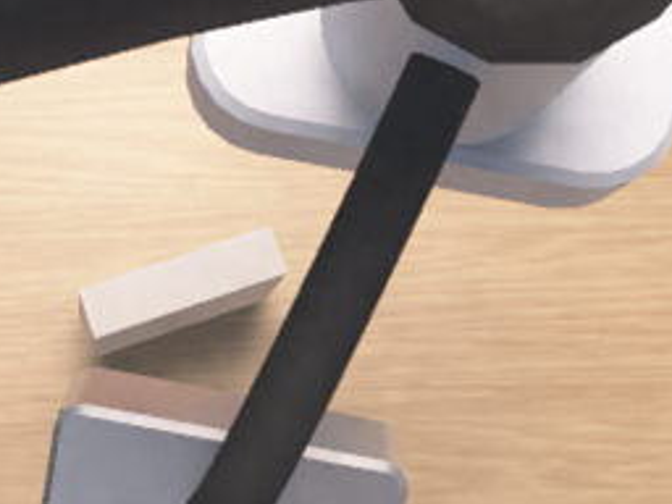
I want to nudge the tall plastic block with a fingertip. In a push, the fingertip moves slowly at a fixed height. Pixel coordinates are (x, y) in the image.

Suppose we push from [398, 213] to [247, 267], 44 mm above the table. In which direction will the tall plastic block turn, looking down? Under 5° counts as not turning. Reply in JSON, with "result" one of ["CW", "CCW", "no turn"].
{"result": "no turn"}
